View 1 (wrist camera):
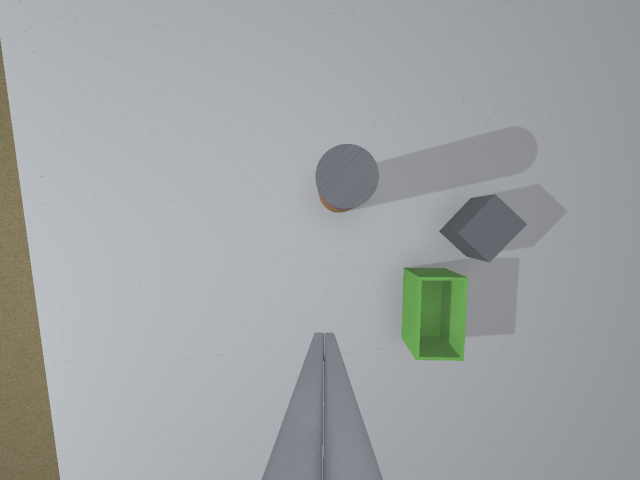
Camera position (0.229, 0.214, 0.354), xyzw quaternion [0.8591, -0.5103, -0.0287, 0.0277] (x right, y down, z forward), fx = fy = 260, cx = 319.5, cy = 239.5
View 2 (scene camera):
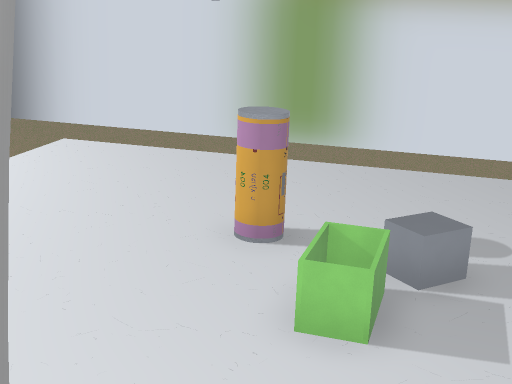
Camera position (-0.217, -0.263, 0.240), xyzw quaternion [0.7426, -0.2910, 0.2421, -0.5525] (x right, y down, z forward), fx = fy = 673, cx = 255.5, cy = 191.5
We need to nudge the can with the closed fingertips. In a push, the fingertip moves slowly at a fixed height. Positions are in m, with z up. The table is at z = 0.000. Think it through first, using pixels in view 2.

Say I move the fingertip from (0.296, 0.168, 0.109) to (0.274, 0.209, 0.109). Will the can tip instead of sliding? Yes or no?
Center of mass: (261, 174)
Path: (314, 139) to (270, 135)
The push is 0.109 m up, and the edge of the base is 0.026 m past the center of mass.
Tipping takes table friction over about 0.2, and most tables have more.
Answer: Yes
